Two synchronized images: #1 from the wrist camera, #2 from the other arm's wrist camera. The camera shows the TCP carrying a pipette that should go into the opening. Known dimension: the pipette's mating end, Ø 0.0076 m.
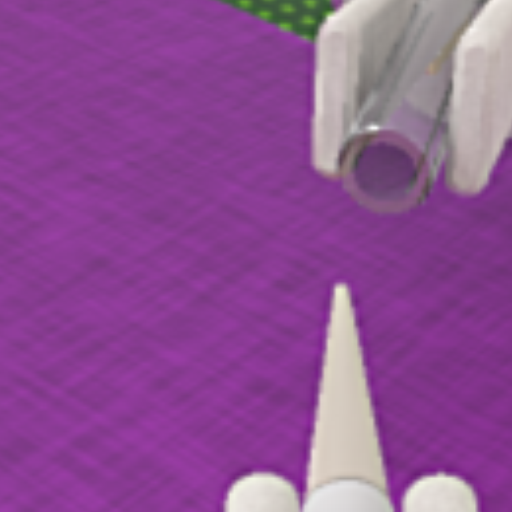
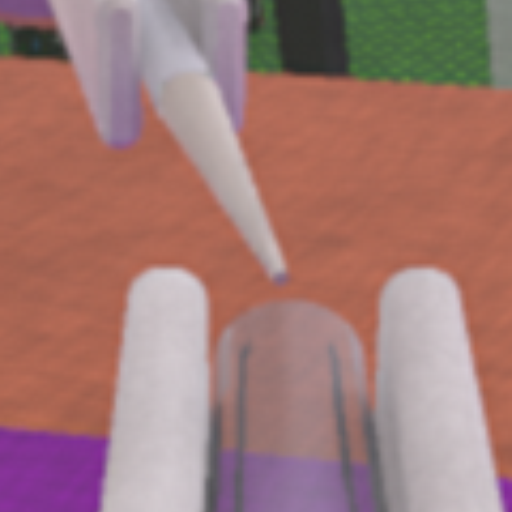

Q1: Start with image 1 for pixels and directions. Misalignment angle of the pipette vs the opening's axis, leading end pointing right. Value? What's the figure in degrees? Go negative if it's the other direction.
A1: -11
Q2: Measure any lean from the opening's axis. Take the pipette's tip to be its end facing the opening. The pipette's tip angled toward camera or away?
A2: away
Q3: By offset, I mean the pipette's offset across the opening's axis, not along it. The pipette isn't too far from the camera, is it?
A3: Yes, it is.
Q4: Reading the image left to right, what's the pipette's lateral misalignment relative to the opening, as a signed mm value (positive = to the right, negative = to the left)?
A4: +1.1 mm
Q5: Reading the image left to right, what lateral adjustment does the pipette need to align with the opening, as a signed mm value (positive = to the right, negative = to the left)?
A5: -1.1 mm
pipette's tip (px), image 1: x=341, y=291
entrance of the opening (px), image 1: x=384, y=172
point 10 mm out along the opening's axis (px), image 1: x=366, y=211
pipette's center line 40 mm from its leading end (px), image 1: x=346, y=489
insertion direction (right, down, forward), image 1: [0.25, -0.61, 0.75]
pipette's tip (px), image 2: x=280, y=278
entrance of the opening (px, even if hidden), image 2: x=288, y=367
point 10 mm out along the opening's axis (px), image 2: x=286, y=316
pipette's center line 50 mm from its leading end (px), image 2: x=178, y=81
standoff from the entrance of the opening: 24.0 mm
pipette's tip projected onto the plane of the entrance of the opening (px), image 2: x=285, y=394
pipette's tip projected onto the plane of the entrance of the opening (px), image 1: x=386, y=189
